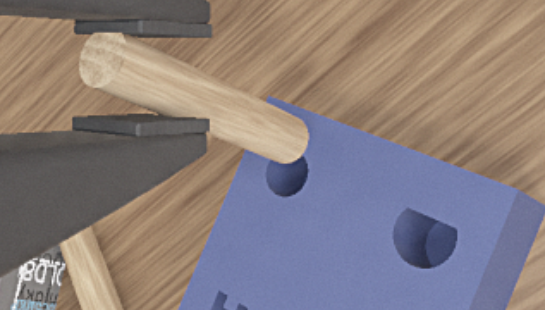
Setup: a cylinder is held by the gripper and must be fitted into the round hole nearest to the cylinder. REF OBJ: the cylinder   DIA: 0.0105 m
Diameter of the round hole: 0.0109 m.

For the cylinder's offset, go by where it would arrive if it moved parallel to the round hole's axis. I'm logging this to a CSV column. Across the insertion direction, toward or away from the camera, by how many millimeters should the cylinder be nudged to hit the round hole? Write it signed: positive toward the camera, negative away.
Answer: -2.5
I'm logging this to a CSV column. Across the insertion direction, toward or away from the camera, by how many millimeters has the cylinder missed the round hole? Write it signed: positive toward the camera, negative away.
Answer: 2.5
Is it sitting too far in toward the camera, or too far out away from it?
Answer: Too far in toward the camera
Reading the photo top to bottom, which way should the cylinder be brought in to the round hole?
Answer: Toward the bottom
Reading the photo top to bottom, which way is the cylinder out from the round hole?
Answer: Toward the top
